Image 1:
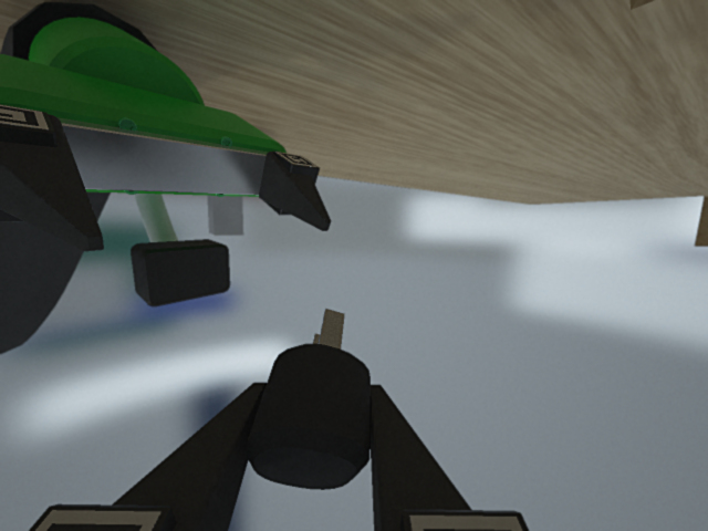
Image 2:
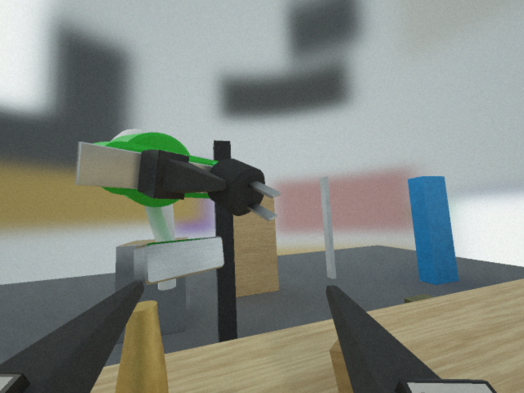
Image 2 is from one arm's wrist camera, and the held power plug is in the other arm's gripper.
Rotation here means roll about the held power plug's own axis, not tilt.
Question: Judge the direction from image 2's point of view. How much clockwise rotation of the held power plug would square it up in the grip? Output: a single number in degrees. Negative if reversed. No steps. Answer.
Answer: +19
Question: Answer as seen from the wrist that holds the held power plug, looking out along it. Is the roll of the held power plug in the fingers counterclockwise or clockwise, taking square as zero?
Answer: Clockwise
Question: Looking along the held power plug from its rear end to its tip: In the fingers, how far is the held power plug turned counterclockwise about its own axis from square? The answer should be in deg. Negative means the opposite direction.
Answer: -19
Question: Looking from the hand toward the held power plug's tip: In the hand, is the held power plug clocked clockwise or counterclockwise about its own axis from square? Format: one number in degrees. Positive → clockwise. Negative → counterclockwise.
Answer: +19
